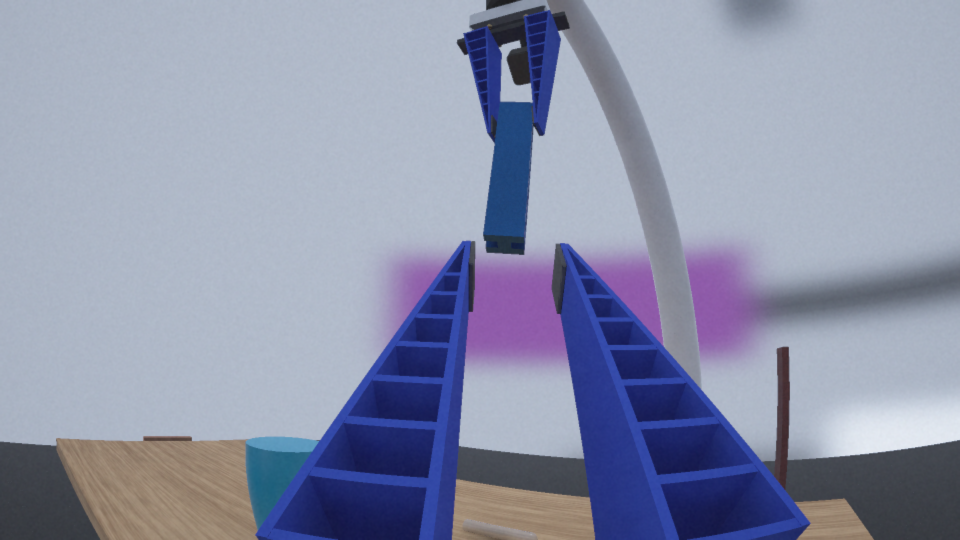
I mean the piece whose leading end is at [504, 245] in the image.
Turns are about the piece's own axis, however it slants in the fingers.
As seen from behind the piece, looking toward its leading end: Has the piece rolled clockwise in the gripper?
No
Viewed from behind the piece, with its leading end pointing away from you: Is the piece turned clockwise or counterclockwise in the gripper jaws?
Counterclockwise
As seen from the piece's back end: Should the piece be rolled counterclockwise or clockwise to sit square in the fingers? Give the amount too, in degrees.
Clockwise, 16.7°
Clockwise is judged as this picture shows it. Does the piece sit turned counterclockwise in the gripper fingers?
No
